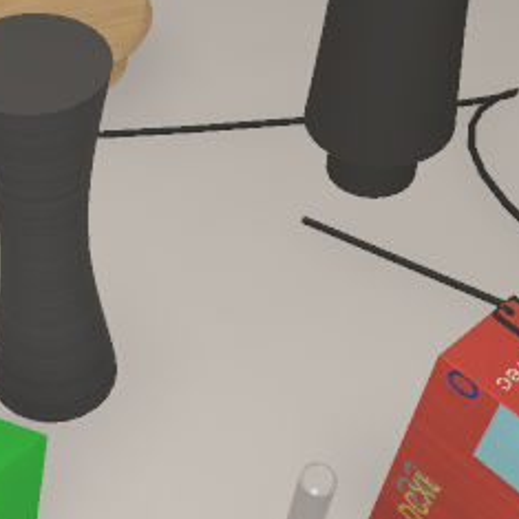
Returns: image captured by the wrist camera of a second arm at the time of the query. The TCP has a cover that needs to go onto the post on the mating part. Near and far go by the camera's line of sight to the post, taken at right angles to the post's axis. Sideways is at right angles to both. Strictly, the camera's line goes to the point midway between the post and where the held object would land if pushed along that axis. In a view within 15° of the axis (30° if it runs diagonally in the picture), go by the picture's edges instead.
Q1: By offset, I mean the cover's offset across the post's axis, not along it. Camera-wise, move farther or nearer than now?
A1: Nearer
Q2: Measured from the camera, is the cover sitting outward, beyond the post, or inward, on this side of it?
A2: Outward
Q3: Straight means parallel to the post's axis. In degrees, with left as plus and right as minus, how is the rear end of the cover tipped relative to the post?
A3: +5°
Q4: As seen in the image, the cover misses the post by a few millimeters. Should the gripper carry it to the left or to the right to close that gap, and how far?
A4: To the right, 5.8 mm
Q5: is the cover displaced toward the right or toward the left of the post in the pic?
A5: toward the left
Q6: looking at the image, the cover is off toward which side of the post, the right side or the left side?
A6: the left side
